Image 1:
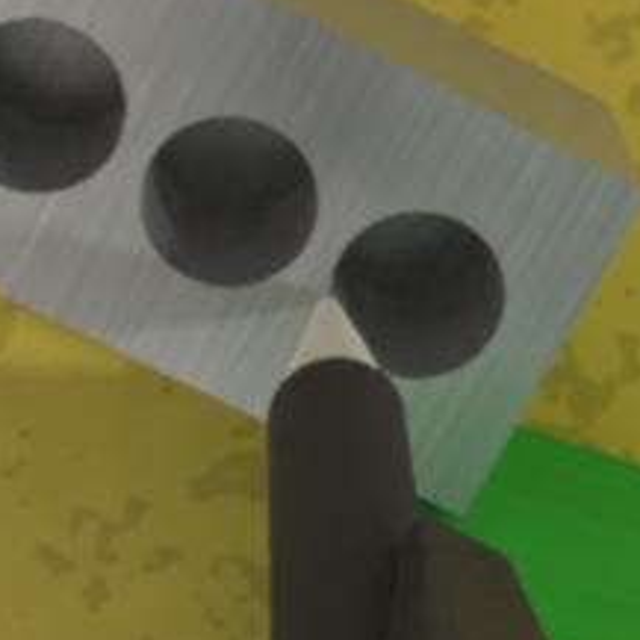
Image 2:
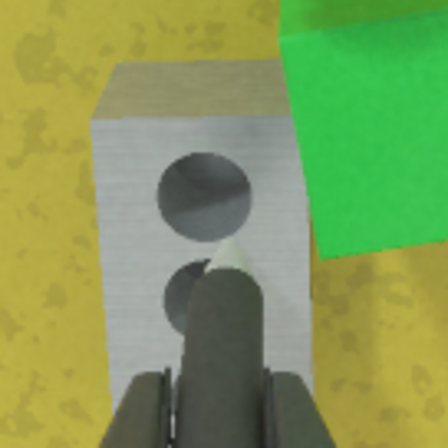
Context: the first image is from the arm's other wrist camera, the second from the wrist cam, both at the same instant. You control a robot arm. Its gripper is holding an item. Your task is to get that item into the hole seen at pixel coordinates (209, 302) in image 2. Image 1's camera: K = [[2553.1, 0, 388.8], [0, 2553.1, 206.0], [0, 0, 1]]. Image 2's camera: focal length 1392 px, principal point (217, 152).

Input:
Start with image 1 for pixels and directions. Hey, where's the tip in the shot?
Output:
(327, 307)
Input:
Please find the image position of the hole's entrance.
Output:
(229, 202)
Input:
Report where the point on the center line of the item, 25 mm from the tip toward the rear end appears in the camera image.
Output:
(337, 427)
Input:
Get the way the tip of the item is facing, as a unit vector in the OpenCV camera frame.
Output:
[-0.05, -0.34, 0.94]
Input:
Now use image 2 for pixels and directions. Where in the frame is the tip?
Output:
(229, 242)
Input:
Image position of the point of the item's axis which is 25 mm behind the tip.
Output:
(226, 305)
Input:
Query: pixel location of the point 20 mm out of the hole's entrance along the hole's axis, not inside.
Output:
(200, 361)
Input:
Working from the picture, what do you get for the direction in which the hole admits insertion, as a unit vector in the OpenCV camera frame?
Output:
[0.06, -0.34, 0.94]
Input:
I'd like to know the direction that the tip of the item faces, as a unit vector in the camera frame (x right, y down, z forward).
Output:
[0.03, -0.30, 0.95]
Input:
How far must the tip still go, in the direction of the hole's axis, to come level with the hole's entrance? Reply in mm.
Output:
2.1 mm
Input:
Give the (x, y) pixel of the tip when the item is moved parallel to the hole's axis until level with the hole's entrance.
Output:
(230, 236)
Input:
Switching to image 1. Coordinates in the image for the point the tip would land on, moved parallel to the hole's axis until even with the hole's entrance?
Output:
(327, 299)
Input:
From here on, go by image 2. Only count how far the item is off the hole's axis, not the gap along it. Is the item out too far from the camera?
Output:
No
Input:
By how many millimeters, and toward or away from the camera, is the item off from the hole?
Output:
12.2 mm toward the camera.
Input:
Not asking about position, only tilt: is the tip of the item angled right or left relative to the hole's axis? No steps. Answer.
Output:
Left
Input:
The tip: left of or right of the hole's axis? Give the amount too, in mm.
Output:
1.8 mm right
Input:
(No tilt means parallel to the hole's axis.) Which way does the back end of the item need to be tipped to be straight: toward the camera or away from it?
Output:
The back end needs to be tipped away from the camera.
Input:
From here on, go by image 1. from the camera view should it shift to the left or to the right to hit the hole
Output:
to the left
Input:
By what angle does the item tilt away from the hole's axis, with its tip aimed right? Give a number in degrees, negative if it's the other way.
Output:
-1
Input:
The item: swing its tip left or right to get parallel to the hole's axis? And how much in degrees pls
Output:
1° right
